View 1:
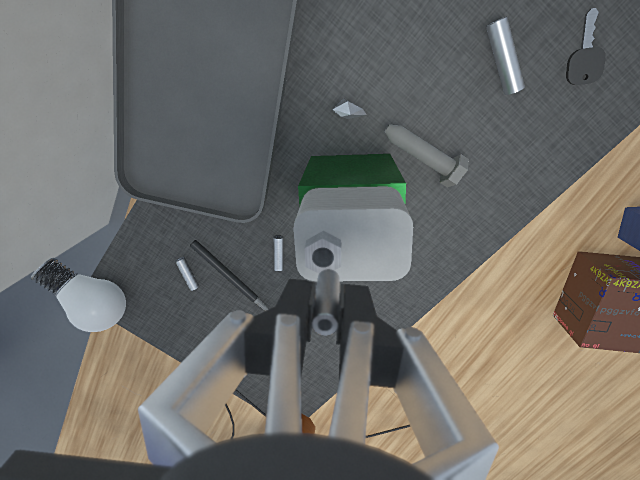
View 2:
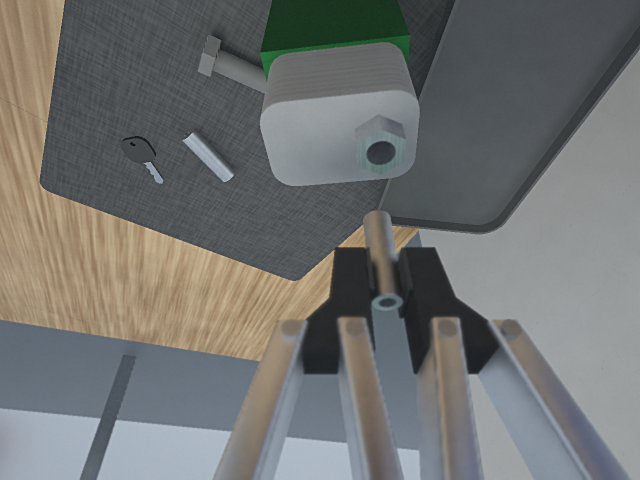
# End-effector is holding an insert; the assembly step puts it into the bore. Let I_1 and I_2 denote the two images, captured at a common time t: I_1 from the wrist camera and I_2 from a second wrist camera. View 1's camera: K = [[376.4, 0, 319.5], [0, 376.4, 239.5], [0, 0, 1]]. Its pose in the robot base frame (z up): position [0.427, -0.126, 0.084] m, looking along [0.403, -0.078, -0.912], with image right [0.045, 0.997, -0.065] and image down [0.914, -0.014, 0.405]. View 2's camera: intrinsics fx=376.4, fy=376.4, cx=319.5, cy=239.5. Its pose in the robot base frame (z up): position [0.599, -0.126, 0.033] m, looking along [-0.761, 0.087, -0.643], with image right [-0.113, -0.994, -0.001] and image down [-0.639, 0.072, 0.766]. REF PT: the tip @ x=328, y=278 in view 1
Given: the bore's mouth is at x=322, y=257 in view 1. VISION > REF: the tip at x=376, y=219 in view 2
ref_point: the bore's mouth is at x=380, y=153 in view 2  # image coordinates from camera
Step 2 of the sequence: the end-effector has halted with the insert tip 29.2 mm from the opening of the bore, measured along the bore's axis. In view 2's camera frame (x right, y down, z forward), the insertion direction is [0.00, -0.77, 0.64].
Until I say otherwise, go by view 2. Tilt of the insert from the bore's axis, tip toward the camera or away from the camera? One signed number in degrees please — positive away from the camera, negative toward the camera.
0
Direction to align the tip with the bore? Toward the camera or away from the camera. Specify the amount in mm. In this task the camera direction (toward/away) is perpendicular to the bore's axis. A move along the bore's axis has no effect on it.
Toward, 4.2 mm
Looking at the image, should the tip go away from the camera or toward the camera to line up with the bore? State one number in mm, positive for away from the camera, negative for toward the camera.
-4.2
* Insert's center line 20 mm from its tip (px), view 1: x=326, y=305
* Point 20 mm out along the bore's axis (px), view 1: x=320, y=277
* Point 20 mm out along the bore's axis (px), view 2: x=387, y=189
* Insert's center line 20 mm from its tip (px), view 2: x=383, y=268
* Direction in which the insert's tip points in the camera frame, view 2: [0.00, -0.77, 0.64]
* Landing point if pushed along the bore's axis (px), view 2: x=369, y=164
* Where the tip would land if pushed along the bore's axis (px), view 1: x=331, y=248
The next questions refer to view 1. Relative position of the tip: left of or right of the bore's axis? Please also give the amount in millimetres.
Right, 3.6 mm
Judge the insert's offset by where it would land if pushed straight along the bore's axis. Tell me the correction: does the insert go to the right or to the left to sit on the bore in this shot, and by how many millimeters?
To the left, 3.6 millimeters
